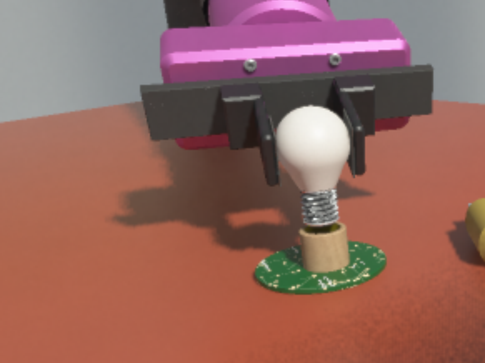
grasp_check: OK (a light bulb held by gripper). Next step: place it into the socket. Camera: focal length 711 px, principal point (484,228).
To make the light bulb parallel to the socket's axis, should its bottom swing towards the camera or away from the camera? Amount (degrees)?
0°
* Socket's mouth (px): (322,228)
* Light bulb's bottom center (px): (321,220)
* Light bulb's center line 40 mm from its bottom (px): (310,119)
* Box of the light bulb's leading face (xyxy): [304, 215, 339, 226]
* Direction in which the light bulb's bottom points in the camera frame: [0.03, 0.95, 0.33]
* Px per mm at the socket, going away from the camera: 0.8
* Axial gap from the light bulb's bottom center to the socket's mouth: 0.30 cm
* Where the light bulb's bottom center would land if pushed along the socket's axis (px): (322,228)
